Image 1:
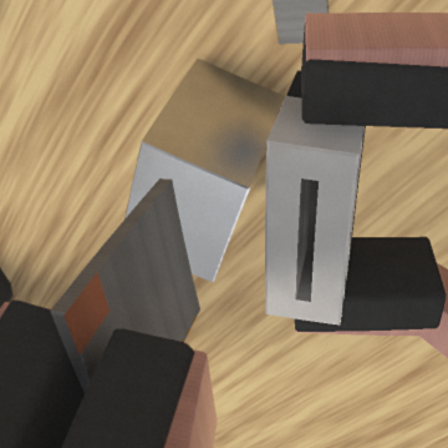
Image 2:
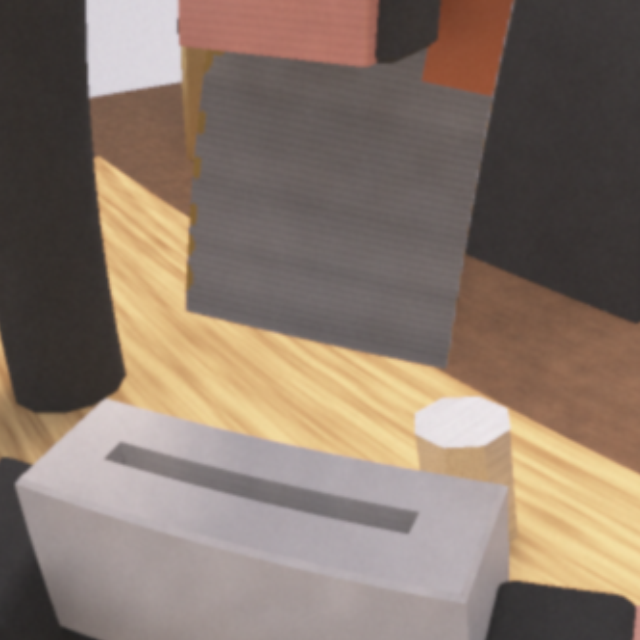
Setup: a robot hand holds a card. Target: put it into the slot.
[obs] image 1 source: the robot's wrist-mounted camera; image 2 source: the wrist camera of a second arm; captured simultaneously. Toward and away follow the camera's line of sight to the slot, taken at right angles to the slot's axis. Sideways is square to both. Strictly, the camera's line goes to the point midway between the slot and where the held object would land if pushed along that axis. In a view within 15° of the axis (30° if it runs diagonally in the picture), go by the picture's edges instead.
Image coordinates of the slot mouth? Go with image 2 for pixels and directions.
(251, 487)

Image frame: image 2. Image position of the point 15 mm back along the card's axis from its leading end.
(332, 170)

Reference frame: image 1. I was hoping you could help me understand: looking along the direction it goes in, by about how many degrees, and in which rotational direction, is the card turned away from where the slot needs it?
9° counterclockwise

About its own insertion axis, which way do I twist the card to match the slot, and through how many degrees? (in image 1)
Clockwise, through 9 degrees.

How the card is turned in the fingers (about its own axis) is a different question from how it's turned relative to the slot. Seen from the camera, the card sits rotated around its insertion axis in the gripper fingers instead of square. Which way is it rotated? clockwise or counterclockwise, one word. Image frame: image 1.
counterclockwise

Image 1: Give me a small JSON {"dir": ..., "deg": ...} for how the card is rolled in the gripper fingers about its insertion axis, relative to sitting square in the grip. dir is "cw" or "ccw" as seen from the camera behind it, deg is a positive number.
{"dir": "ccw", "deg": 9}

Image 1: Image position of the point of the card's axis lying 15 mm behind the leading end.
(142, 306)

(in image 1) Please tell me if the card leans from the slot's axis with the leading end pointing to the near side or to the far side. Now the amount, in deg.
6° to the far side

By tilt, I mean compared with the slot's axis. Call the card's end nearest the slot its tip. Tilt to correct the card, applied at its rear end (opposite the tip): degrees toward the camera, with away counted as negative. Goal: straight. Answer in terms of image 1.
-6°

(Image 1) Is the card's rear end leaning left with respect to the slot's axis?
Yes

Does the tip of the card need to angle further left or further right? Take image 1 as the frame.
Further left

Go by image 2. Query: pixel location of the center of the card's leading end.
(314, 337)

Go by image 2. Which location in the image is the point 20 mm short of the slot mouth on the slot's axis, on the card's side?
(223, 211)

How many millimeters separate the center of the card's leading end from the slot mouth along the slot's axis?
2 mm

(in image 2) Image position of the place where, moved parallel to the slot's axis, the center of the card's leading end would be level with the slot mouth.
(315, 354)

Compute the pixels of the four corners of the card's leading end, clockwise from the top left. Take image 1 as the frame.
(160, 177), (172, 178), (200, 308), (189, 307)

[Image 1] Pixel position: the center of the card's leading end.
(180, 247)

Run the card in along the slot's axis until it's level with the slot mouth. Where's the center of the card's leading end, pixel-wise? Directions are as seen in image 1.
(183, 240)

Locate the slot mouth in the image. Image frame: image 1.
(305, 245)
